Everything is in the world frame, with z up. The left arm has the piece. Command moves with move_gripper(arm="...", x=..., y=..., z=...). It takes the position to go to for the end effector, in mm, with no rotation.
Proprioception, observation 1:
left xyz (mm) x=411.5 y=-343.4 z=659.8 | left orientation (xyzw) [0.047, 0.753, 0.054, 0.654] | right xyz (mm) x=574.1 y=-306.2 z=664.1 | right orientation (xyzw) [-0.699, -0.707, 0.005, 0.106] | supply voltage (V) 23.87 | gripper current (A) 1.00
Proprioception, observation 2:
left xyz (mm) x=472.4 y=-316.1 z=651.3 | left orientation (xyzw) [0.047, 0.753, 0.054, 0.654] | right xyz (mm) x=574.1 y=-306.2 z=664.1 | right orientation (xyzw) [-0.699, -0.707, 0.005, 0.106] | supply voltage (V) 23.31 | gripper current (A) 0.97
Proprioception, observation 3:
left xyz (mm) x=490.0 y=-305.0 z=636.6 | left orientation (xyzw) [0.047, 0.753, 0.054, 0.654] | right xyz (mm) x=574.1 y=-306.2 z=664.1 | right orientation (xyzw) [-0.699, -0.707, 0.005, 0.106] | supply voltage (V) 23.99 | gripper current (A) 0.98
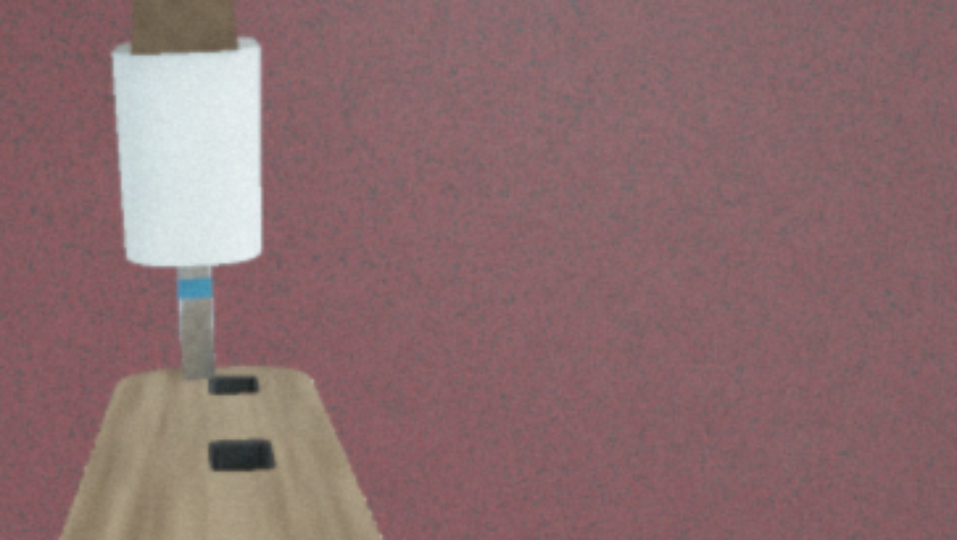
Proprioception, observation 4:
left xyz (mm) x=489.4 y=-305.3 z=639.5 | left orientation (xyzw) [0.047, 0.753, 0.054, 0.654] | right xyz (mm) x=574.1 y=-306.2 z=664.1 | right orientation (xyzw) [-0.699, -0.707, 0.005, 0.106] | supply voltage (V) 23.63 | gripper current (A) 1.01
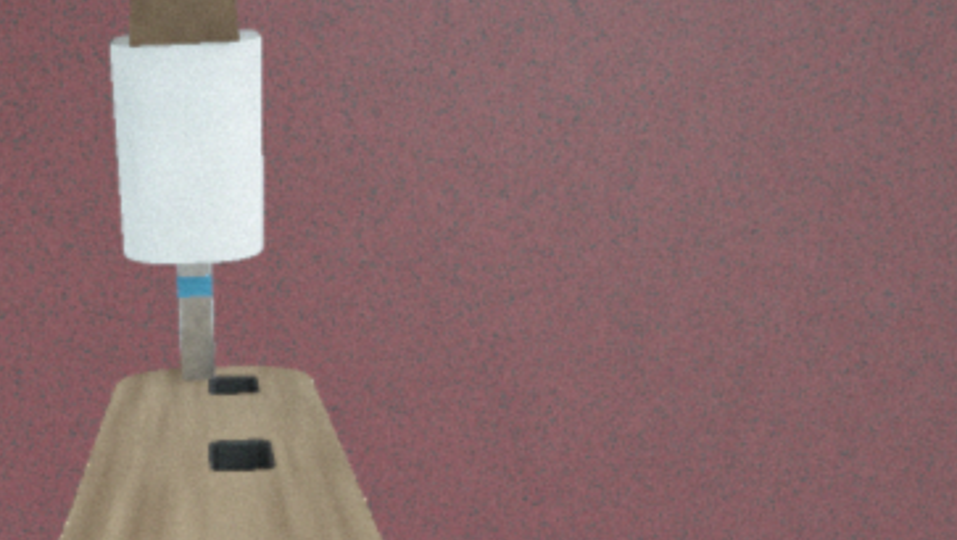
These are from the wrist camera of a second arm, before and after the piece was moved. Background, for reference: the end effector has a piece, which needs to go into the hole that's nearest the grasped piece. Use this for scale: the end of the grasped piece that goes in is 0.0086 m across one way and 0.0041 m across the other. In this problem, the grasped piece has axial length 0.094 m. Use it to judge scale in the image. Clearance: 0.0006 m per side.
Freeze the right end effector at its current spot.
move_gripper(arm="right", x=574.1, y=-306.2, z=664.1)
